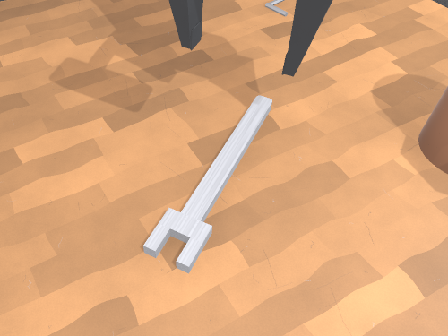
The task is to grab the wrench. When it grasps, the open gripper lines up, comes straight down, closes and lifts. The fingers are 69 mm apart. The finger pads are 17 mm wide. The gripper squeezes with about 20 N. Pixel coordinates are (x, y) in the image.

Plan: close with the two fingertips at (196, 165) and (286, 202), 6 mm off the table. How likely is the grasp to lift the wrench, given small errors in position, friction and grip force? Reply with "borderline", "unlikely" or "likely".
likely
